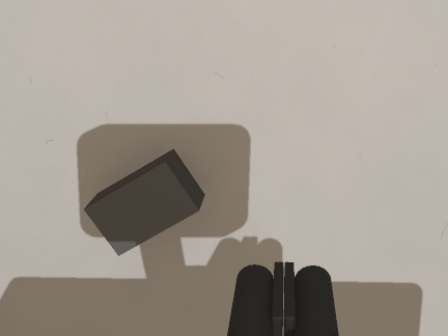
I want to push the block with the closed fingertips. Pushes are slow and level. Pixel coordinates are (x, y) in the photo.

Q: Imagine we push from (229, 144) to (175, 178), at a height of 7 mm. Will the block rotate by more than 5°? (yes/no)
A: no
